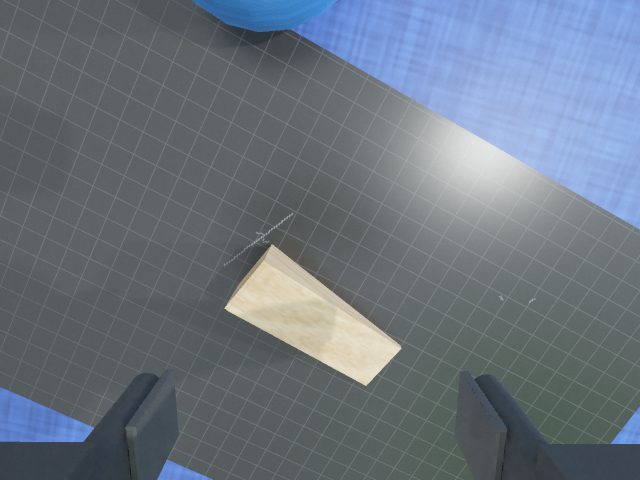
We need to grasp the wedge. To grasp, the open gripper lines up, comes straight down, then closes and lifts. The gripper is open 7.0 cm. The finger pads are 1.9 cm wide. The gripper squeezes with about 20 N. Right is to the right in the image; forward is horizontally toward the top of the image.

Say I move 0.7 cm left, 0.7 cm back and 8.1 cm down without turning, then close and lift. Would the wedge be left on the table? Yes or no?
No
